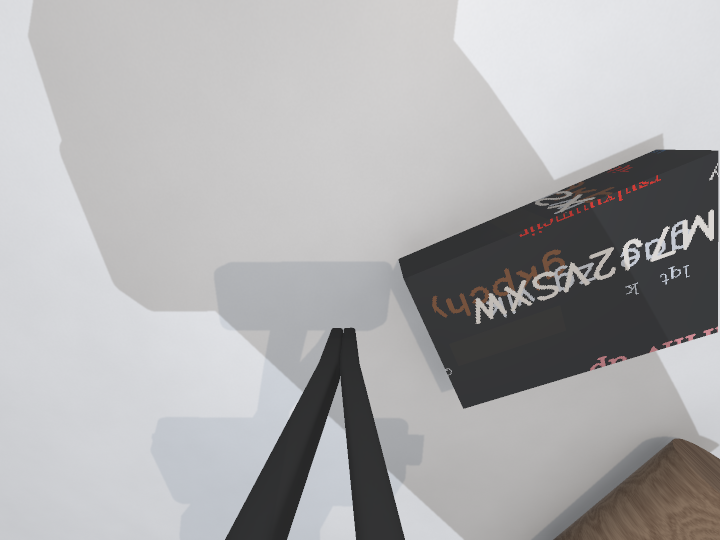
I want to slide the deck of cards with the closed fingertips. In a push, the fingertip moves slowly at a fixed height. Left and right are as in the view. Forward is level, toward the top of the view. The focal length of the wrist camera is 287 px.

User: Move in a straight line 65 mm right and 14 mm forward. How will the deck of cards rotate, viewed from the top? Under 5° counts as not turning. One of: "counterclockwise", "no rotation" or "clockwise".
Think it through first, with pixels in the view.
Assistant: The push goes from (343, 338) to (533, 306).
In the view, it goes mostly right.
The center of mass is at (549, 293). Projected to the push's height, it's at (557, 300).
The push's line passes through the center of mass.
Pushing right, through the center of mass, slides it with almost no turn.
Answer: no rotation
